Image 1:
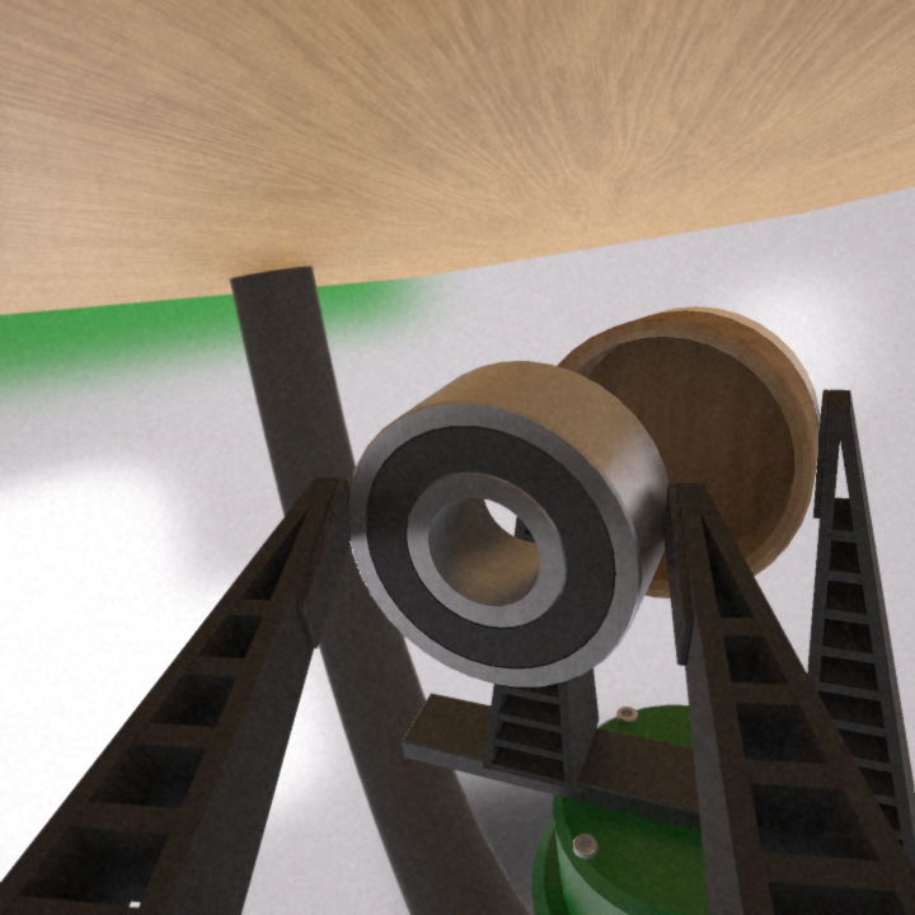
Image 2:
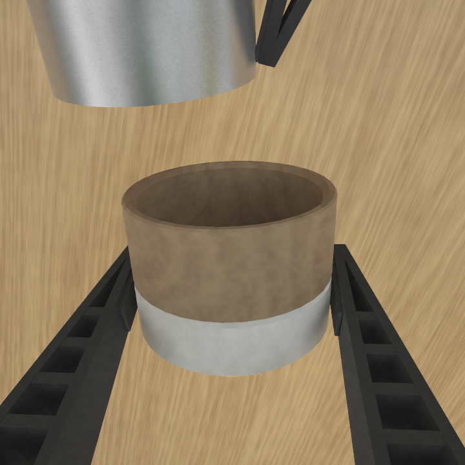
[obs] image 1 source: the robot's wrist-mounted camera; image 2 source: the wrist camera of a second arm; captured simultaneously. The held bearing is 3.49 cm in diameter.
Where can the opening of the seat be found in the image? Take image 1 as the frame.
[658, 464]
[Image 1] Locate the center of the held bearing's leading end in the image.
[531, 495]
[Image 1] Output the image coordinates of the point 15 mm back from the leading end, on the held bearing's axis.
[485, 550]
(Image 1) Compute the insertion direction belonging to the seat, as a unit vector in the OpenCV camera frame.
[0.41, -0.22, 0.89]
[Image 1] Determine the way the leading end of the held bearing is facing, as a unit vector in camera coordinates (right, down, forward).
[0.41, -0.36, 0.84]
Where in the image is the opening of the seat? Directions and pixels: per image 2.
[229, 187]
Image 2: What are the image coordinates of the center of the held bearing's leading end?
[157, 77]
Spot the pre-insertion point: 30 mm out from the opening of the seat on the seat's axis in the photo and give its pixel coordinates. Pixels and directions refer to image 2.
[221, 12]
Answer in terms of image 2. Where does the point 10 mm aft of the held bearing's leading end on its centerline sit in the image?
[147, 14]
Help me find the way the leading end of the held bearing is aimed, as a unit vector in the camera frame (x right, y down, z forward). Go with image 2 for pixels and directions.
[0.06, 0.84, 0.54]
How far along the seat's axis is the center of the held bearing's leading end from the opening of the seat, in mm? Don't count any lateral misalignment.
20.3 mm
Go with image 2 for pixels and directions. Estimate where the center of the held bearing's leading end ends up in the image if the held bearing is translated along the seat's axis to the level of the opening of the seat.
[168, 188]
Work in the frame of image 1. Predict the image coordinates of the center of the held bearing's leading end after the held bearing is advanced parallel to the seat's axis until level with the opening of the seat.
[577, 459]
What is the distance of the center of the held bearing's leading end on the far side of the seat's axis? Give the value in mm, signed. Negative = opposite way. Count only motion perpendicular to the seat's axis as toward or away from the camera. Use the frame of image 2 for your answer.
1.9
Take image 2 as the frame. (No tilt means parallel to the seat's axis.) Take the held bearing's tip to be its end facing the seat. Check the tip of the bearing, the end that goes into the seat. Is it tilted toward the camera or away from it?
Away from it
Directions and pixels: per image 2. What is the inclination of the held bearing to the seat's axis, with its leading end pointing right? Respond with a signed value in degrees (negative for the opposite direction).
2
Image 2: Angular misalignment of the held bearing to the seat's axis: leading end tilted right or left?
Right
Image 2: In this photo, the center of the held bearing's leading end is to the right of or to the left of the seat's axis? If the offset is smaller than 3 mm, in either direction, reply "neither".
Left
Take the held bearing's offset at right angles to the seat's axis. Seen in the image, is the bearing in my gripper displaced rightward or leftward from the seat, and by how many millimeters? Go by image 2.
Leftward, 11.7 mm
